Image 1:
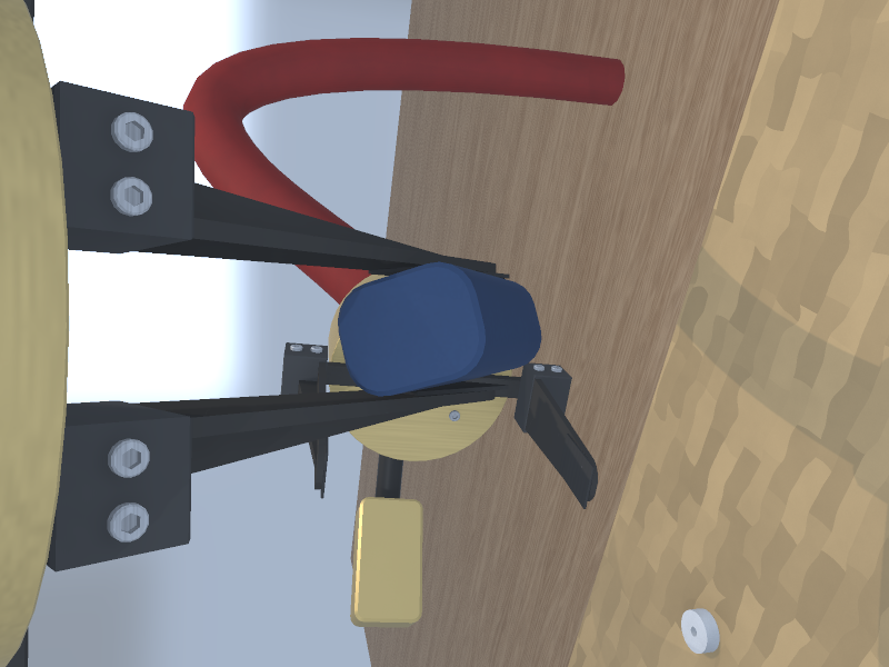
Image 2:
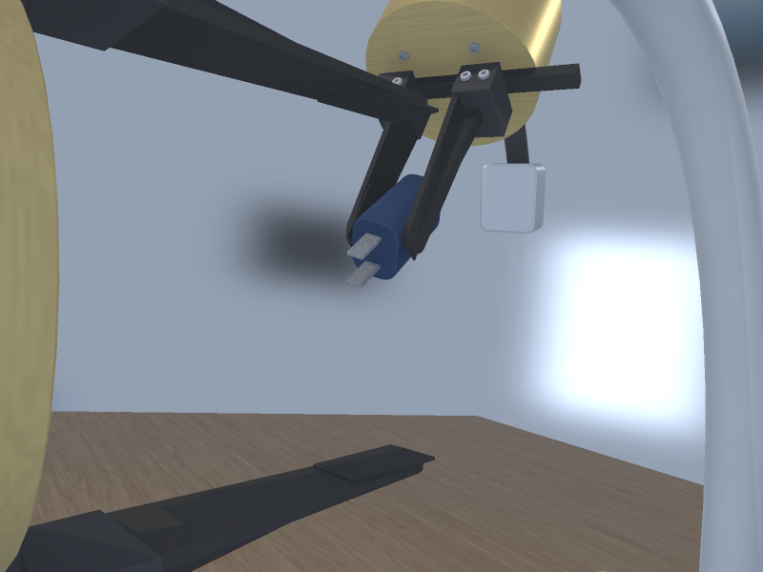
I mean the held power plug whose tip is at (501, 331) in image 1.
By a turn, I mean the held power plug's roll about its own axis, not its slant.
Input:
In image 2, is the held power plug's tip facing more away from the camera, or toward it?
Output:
Toward

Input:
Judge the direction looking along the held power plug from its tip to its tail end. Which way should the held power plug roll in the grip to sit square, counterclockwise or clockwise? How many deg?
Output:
15° counterclockwise
